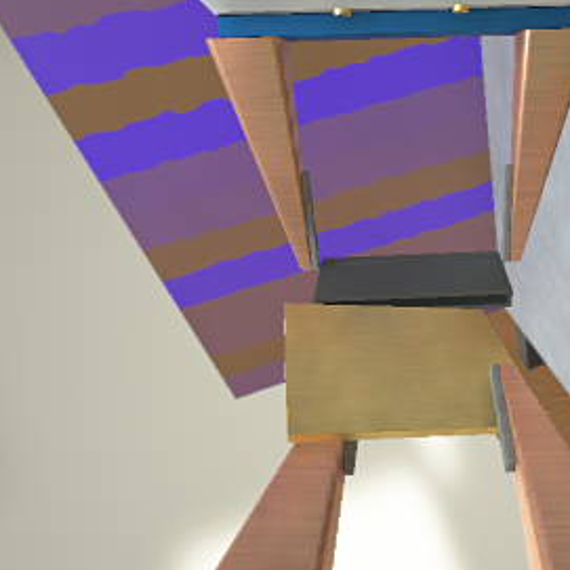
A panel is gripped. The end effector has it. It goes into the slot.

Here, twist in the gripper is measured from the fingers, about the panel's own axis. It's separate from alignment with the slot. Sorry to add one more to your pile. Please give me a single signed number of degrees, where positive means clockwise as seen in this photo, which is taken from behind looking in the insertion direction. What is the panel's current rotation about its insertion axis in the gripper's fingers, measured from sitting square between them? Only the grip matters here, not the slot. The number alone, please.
11
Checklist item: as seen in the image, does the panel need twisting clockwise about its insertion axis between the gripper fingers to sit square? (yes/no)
No
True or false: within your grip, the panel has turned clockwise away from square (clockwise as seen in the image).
True
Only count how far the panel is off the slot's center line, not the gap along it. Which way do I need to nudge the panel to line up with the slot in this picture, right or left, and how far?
Right, 8.7 mm
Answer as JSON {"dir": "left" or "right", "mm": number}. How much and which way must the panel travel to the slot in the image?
{"dir": "right", "mm": 8.7}
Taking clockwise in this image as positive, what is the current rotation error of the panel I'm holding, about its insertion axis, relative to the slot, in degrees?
+11°
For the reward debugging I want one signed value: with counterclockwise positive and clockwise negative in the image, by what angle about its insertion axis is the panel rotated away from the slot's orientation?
-11°
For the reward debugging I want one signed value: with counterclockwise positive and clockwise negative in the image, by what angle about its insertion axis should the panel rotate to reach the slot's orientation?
11°
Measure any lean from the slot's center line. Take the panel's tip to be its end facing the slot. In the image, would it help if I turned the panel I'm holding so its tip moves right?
Yes
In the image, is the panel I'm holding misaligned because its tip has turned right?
No
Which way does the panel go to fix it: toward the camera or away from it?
Away from the camera, 4.6 mm.
